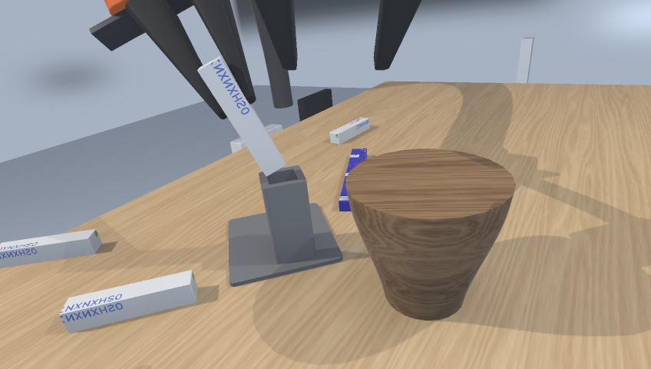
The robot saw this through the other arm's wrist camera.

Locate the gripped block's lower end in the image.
[275, 167]

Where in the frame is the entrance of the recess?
[281, 176]

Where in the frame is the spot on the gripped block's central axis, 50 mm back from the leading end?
[238, 109]

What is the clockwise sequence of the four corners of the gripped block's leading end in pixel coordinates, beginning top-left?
[265, 169], [283, 159], [285, 165], [267, 176]

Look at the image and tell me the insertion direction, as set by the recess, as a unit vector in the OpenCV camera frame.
[0.10, 0.90, 0.43]

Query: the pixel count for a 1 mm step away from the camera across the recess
0.5

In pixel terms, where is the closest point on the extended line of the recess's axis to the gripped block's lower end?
[280, 167]

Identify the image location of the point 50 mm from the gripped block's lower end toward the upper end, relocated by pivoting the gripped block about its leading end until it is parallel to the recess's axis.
[263, 100]

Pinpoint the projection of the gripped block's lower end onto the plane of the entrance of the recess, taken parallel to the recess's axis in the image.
[276, 176]

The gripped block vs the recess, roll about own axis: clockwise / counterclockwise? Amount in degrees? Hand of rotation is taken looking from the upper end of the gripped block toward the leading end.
0°
